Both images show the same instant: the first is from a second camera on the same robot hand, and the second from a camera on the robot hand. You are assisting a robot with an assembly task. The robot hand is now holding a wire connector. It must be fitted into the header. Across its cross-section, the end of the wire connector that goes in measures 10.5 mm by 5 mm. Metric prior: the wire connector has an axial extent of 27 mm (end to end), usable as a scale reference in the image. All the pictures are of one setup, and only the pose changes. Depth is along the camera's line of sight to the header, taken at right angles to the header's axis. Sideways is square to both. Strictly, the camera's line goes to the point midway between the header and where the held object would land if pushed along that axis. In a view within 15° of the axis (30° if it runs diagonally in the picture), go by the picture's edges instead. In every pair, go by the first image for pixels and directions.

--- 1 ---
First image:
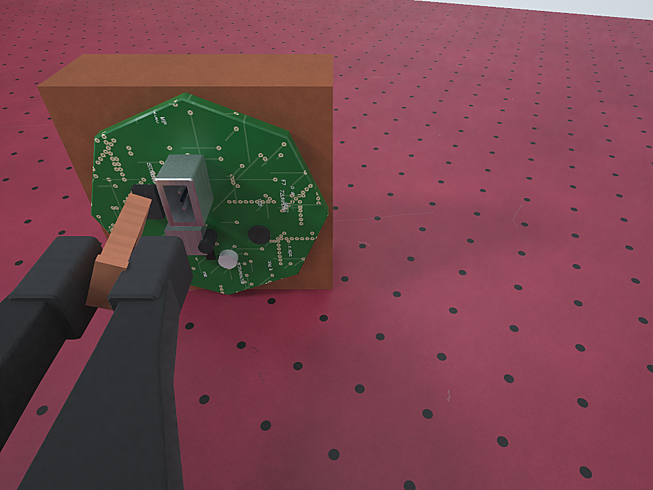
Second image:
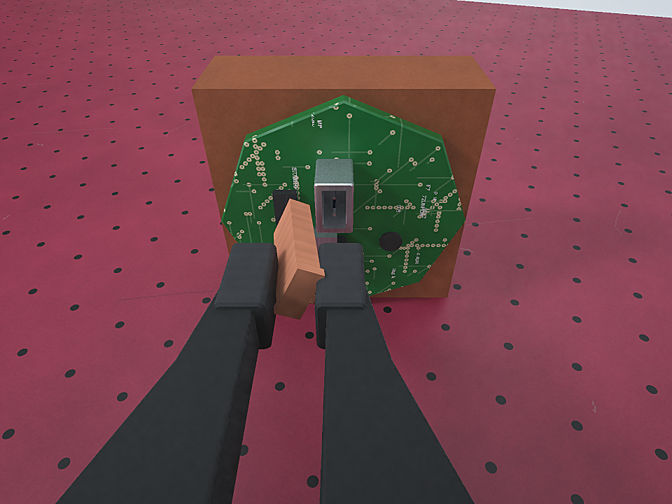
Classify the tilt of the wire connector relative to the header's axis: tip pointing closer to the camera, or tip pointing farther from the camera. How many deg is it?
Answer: farther, 8 degrees

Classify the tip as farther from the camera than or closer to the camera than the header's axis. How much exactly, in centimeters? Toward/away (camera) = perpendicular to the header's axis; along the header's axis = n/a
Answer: farther, 0.67 cm

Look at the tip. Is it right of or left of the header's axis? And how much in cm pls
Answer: left, 0.79 cm

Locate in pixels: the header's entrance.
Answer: (180, 204)

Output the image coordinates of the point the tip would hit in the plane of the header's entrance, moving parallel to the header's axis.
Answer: (139, 207)

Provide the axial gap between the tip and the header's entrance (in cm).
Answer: 0.23 cm

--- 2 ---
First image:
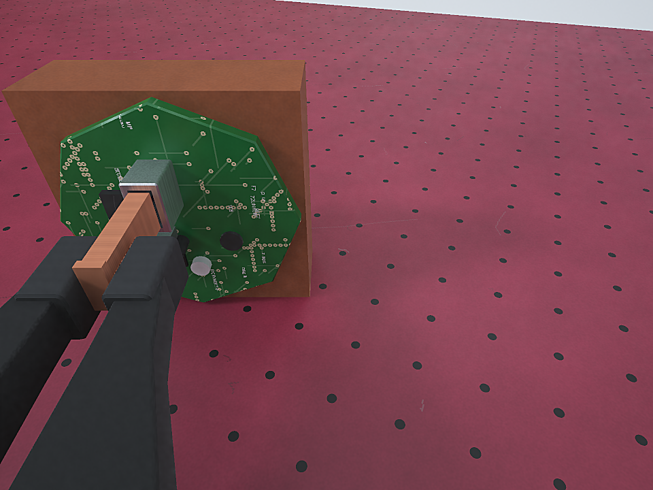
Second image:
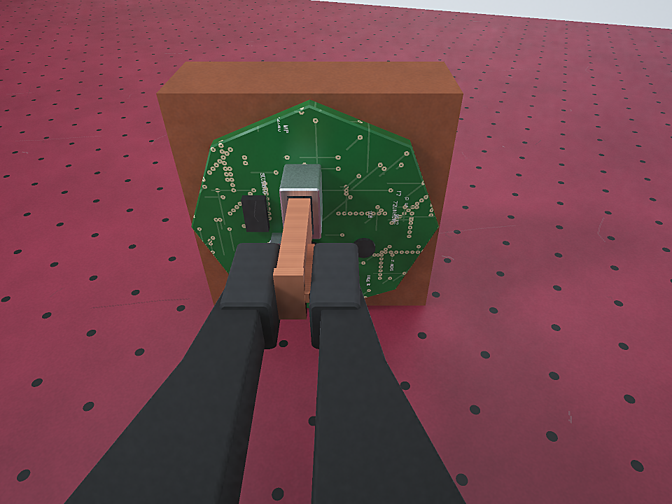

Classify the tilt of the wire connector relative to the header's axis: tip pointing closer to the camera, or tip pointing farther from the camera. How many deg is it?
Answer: 0 degrees

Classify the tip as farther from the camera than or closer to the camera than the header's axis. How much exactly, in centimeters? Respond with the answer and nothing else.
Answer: 0.00 cm

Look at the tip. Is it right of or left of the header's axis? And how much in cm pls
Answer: 0.00 cm

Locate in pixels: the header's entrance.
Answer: (145, 209)

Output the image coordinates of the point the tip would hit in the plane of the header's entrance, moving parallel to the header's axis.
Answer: (145, 209)

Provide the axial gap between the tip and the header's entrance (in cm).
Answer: 0.01 cm

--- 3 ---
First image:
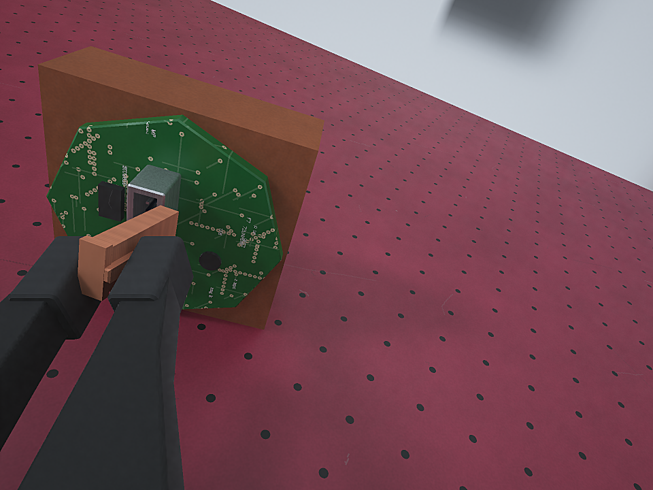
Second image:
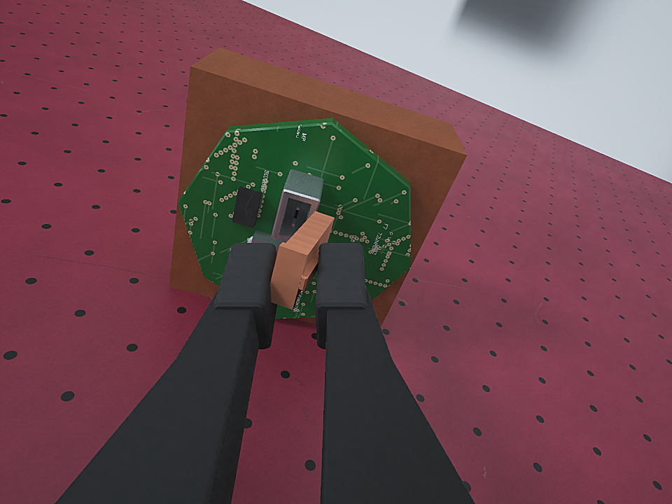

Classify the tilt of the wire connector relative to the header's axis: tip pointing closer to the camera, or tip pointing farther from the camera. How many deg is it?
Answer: farther, 5 degrees

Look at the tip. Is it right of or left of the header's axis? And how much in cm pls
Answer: right, 0.63 cm

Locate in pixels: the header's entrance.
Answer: (144, 214)

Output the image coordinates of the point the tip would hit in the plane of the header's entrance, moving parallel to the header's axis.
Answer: (170, 222)

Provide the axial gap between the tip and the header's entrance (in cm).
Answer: 0.22 cm

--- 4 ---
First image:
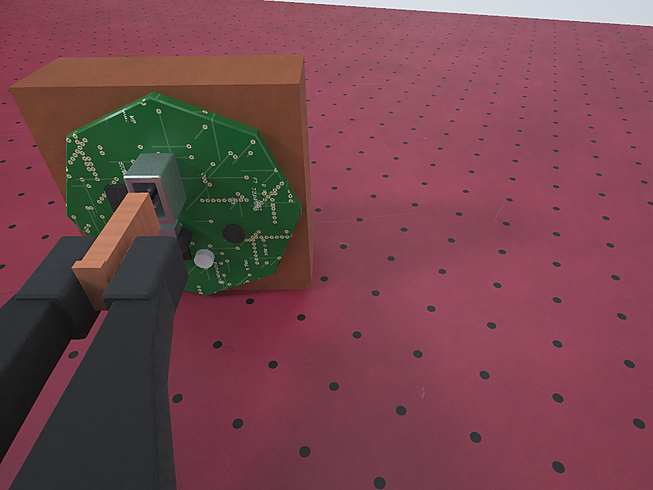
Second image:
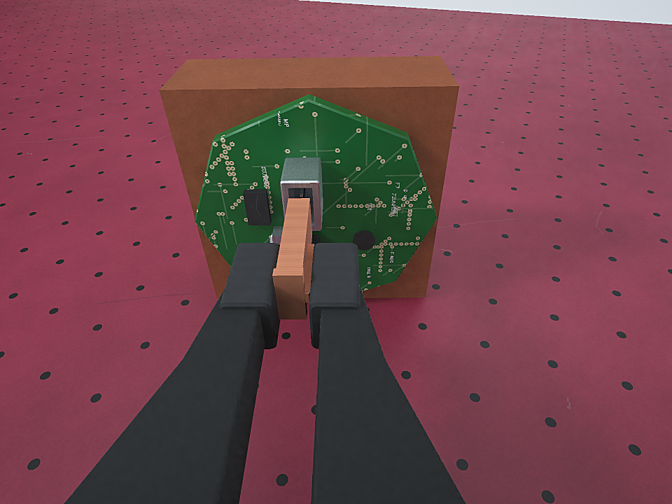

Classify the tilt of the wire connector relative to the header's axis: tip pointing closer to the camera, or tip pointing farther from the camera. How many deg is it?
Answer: 0 degrees

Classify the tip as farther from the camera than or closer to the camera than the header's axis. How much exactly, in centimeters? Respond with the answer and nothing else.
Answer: farther, 0.01 cm

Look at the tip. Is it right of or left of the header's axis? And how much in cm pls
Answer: right, 0.01 cm

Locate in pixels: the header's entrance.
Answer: (149, 202)

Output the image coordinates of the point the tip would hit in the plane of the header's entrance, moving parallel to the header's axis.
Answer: (149, 202)

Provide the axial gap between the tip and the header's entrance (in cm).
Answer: 0.33 cm

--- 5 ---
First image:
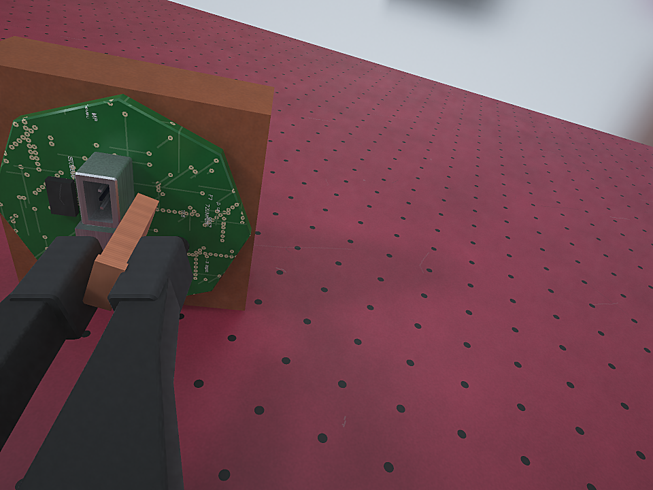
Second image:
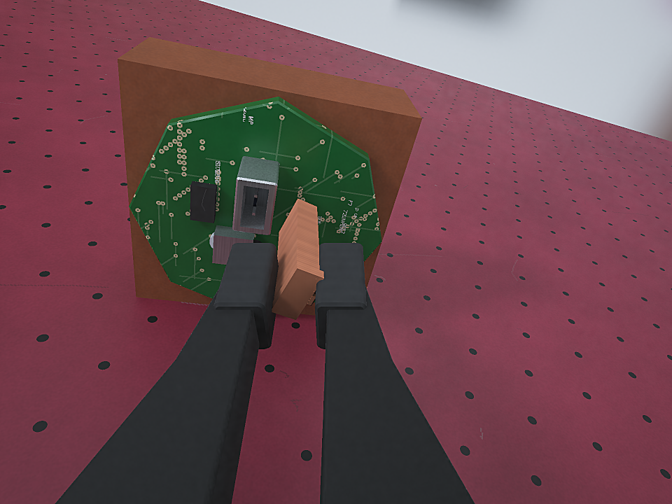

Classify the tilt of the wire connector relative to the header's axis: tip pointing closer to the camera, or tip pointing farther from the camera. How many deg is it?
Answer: 0 degrees

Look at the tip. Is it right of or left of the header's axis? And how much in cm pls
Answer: right, 0.97 cm

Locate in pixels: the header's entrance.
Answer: (98, 202)

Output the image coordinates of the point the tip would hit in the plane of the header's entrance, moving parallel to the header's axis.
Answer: (144, 211)

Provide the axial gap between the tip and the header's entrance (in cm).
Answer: 0.07 cm
